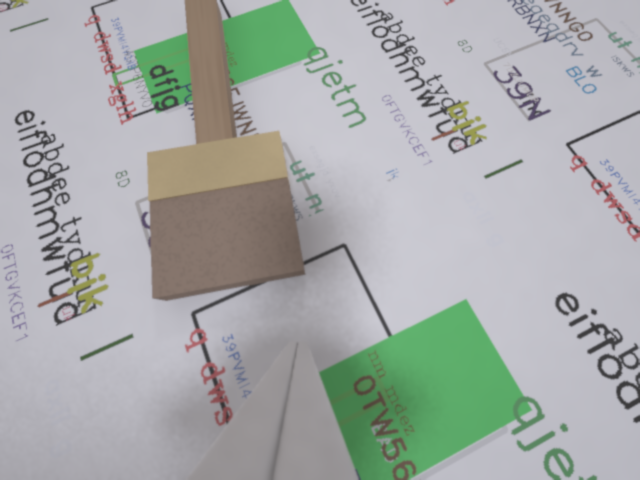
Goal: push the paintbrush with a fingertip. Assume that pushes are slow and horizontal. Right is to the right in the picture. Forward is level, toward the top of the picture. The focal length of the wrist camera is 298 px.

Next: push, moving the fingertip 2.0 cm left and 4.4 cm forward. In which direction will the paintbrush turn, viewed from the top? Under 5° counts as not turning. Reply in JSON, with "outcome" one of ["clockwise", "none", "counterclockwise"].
{"outcome": "none"}

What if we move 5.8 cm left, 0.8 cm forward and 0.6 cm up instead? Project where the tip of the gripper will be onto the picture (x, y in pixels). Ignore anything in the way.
(153, 340)
